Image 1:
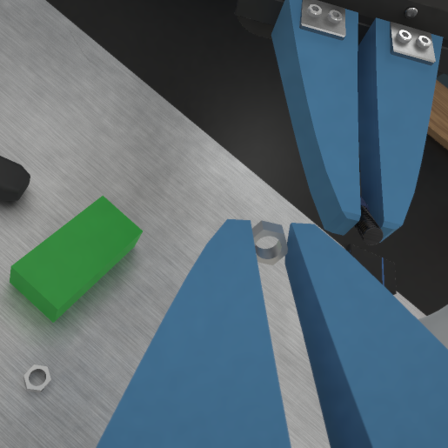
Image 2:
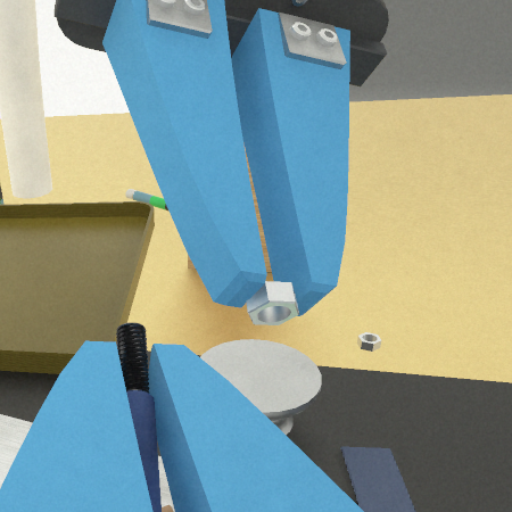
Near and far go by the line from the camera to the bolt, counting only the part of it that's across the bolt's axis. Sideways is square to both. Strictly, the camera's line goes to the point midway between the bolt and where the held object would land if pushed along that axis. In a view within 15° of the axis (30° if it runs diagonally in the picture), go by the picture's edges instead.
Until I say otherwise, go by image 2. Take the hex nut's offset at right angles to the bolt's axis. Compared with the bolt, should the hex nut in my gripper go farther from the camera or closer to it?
It should go closer to the camera.

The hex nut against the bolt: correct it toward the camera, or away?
toward the camera

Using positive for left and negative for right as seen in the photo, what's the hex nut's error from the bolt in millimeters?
-28.6 mm
